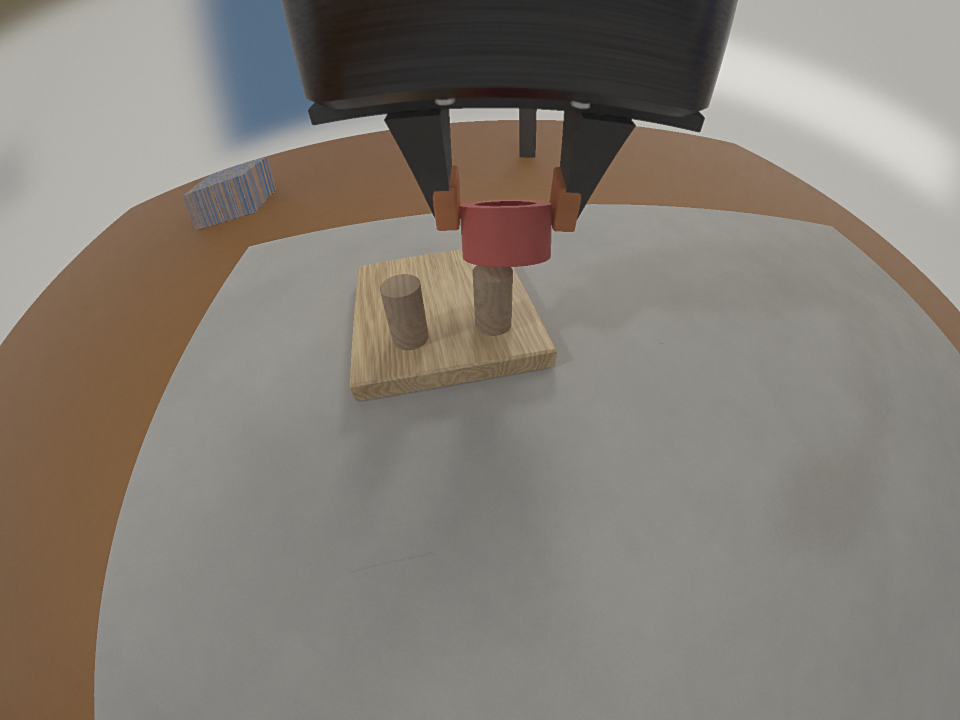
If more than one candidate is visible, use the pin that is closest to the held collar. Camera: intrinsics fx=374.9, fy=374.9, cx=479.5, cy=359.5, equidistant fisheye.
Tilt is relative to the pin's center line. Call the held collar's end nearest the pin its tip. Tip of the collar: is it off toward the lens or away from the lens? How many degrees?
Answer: Toward the lens, 17°
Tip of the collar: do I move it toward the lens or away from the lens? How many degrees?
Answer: Away from the lens, 17°
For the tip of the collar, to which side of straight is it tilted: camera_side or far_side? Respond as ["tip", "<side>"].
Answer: ["tip", "camera_side"]
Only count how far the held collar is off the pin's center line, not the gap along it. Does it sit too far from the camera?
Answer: No.
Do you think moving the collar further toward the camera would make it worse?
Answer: Yes
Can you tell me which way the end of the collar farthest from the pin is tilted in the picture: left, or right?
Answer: Left
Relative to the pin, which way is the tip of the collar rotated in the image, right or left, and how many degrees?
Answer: Right, 2 degrees
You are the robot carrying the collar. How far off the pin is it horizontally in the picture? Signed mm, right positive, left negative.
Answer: +5.4 mm
